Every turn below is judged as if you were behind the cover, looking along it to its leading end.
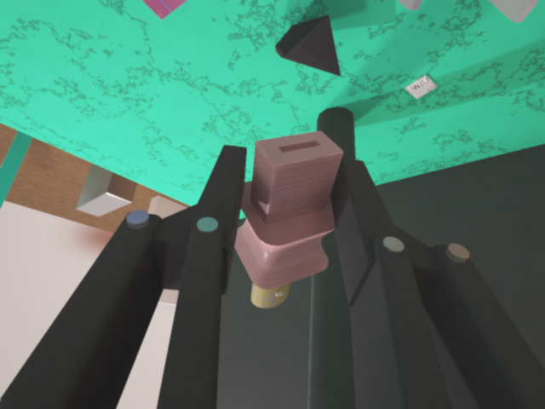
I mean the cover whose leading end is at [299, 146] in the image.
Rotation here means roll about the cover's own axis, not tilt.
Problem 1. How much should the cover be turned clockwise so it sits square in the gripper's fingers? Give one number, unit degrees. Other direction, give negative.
-28.4
